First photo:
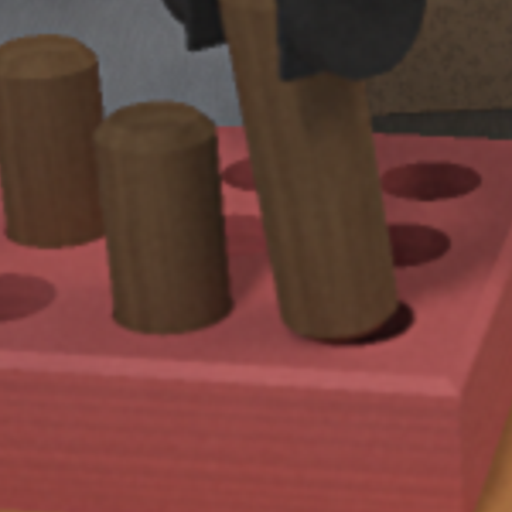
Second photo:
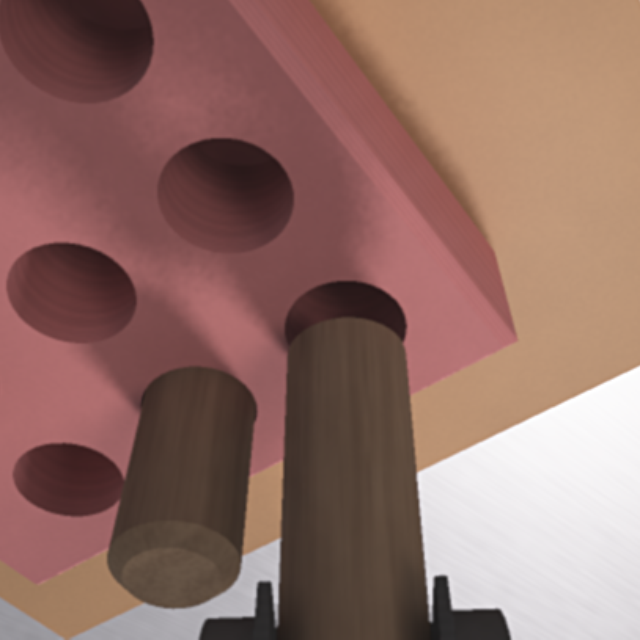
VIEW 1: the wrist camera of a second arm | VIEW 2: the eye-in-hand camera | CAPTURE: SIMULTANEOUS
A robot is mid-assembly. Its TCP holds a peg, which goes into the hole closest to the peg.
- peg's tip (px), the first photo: (341, 319)
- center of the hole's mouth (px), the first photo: (354, 319)
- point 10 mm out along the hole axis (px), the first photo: (350, 248)
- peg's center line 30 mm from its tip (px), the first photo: (304, 107)
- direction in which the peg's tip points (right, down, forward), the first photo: [0.08, 0.84, 0.53]
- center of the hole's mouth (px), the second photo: (345, 329)
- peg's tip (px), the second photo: (346, 346)
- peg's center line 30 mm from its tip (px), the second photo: (352, 562)
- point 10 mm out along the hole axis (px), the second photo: (347, 383)
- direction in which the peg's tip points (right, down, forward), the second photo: [-0.03, -0.67, 0.74]
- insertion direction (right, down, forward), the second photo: [-0.03, -0.57, 0.82]
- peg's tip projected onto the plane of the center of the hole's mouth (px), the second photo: (346, 342)
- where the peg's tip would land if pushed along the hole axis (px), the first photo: (342, 325)

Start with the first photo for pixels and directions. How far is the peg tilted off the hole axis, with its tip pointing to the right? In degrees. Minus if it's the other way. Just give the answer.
6

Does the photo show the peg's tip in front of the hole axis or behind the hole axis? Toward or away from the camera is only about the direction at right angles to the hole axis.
in front

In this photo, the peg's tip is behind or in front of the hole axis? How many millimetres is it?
in front, 2 mm

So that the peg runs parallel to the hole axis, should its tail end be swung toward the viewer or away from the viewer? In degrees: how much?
away, 5 degrees

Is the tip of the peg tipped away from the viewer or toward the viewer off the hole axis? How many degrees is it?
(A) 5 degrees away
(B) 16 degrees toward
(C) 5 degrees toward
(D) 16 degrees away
A

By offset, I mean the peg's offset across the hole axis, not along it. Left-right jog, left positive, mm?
-2 mm

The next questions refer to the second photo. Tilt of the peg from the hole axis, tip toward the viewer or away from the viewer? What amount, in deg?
toward, 8 degrees

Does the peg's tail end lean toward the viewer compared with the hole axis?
no
